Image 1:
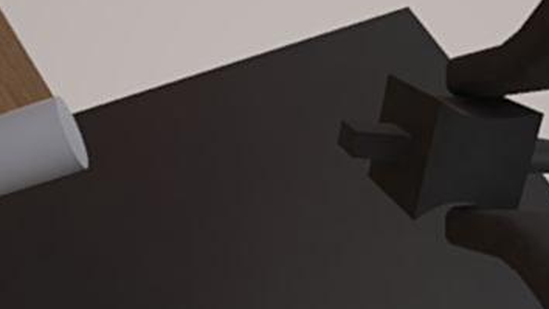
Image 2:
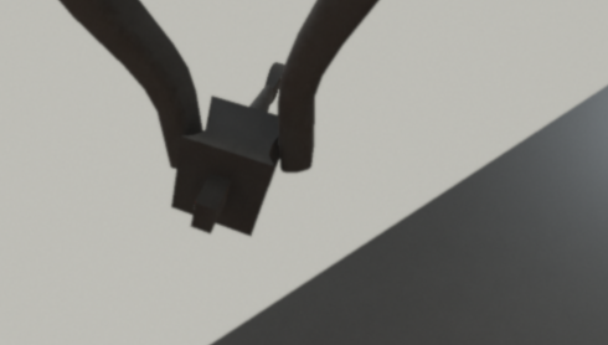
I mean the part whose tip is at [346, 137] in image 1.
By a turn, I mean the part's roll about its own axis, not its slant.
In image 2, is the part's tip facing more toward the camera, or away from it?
Toward
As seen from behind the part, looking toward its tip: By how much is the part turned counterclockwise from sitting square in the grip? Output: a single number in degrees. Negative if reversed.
18
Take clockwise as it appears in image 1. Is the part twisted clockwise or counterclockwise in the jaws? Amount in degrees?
Clockwise, 18 degrees
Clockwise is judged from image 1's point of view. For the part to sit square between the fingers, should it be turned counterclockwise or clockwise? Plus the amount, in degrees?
Counterclockwise, 18 degrees
